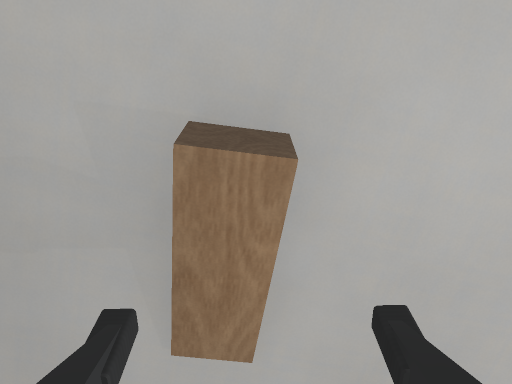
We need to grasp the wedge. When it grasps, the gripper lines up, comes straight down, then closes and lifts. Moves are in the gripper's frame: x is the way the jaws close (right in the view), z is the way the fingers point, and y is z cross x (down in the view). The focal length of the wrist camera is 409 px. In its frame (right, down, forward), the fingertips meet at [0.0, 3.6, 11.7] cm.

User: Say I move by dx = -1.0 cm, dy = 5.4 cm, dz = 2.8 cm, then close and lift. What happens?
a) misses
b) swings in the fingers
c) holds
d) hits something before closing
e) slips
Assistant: a
